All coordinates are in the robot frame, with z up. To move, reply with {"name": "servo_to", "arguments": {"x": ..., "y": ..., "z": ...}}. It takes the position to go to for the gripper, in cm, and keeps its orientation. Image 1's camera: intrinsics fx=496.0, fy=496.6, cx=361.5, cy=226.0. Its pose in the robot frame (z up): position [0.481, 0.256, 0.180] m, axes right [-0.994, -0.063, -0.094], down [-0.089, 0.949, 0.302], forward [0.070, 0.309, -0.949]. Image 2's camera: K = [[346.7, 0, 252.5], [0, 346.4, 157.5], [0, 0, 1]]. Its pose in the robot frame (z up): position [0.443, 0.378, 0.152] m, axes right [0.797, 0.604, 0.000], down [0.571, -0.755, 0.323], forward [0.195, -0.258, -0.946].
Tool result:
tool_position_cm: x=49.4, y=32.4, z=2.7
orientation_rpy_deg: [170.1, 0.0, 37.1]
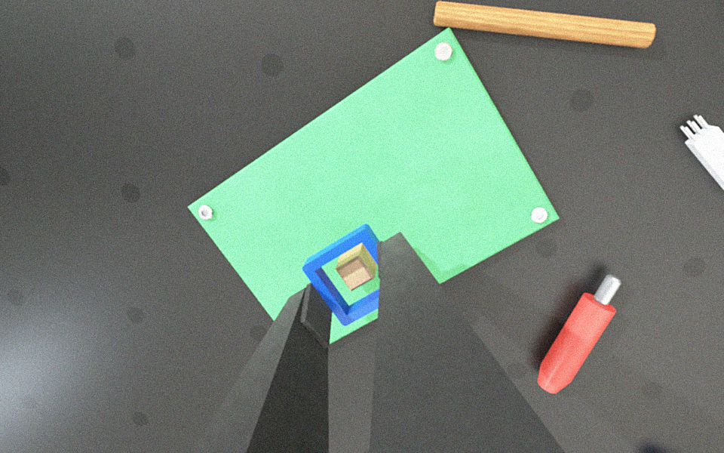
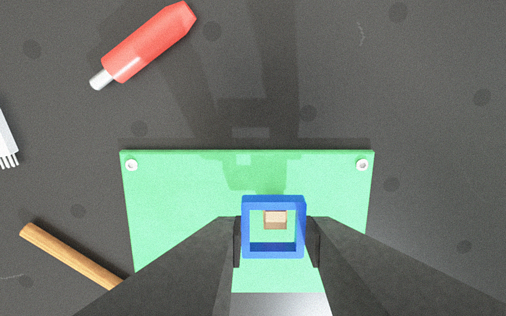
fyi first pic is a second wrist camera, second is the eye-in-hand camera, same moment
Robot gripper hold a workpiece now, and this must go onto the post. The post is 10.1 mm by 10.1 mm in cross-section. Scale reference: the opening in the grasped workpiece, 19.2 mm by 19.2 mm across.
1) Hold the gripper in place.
{"name": "servo_to", "arguments": {"x": 49.4, "y": 32.4, "z": 2.7}}
